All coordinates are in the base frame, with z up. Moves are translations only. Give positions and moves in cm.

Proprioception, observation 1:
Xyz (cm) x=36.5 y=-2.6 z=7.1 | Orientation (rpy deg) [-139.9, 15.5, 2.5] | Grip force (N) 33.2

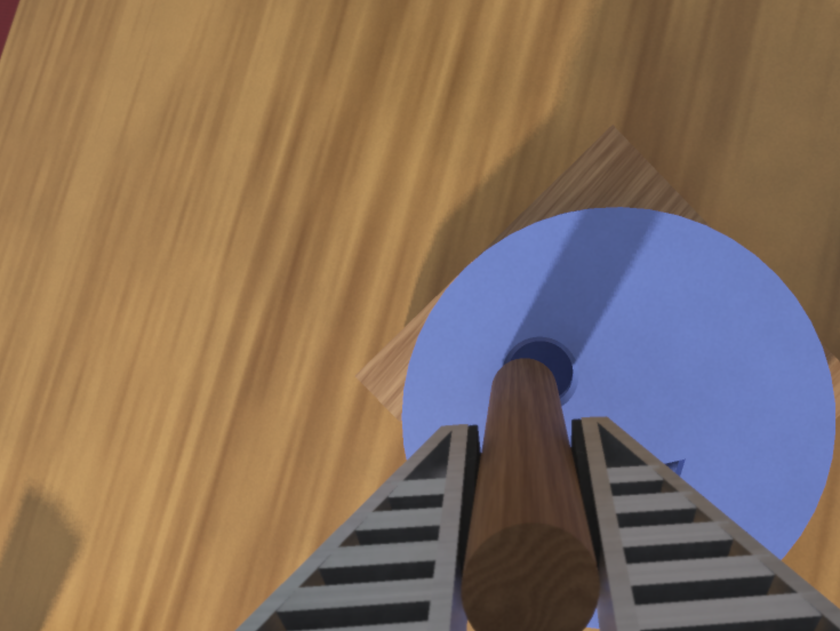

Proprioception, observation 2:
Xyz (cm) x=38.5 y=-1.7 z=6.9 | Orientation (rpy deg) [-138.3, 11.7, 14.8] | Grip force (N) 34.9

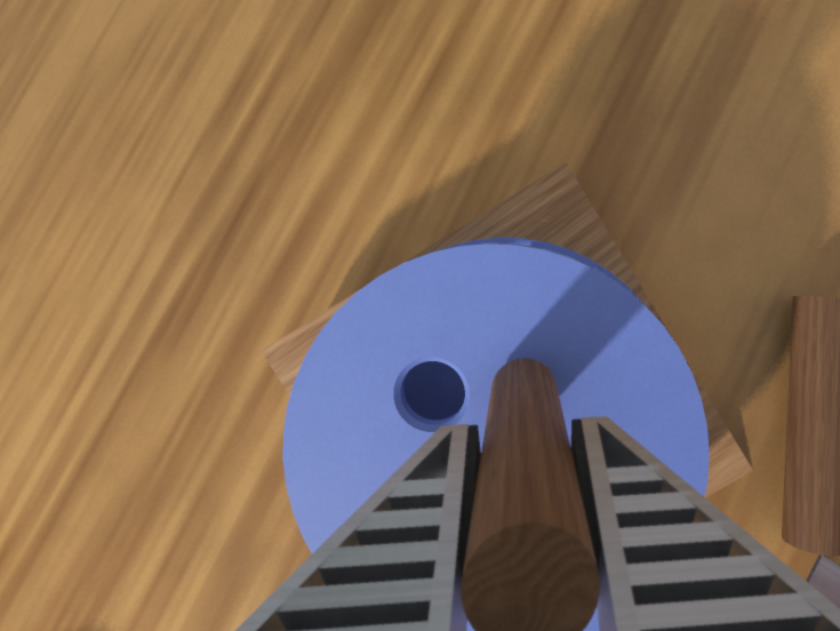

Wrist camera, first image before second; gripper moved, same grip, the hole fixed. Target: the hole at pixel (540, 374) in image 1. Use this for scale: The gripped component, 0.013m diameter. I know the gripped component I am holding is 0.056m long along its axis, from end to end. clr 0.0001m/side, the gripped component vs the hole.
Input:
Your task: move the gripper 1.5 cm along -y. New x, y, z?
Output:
x=38.5 y=-3.2 z=6.9
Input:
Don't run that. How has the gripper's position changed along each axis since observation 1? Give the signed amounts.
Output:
x=2.0 y=0.9 z=-0.2
